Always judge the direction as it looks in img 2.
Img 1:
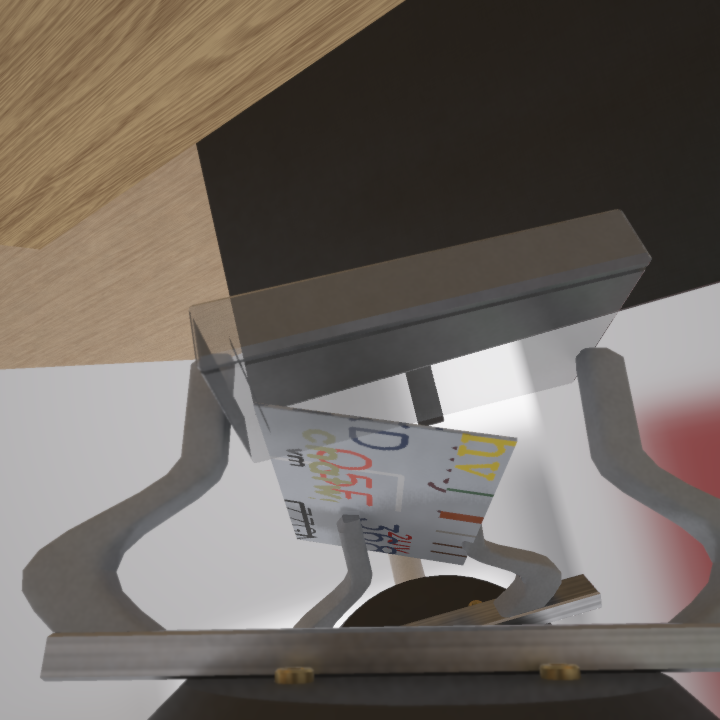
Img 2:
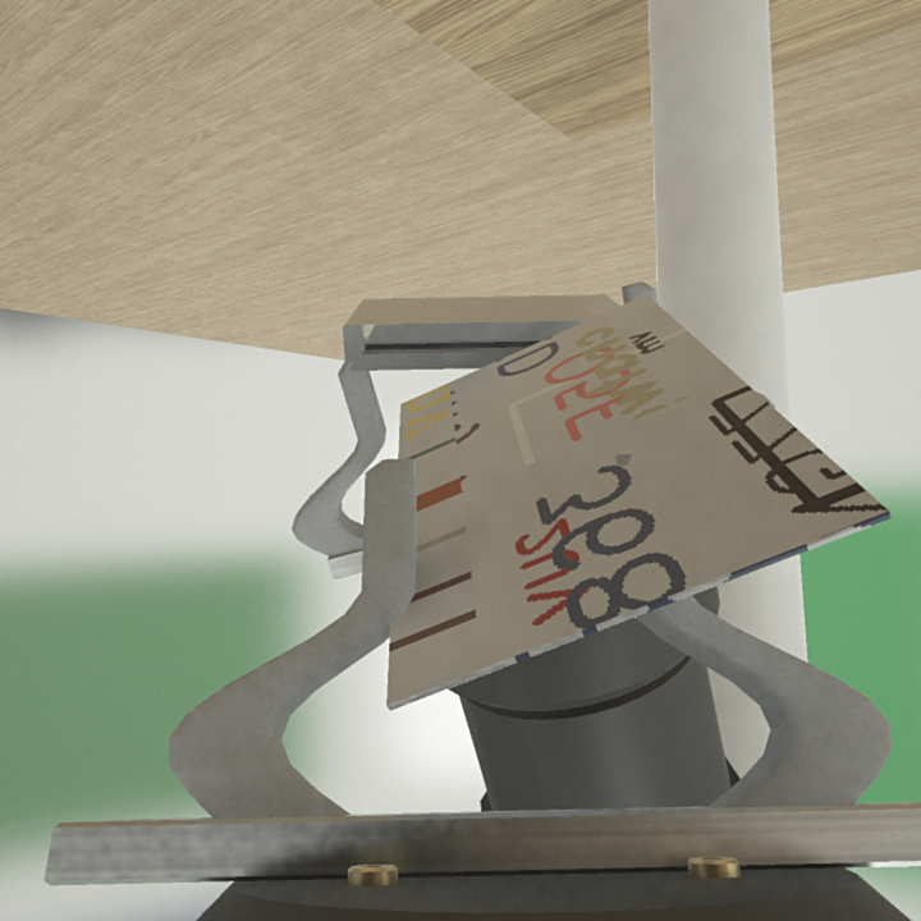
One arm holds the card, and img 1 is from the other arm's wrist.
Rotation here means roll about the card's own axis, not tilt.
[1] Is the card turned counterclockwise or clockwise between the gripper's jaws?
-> Counterclockwise
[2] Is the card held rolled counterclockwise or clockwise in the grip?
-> Counterclockwise
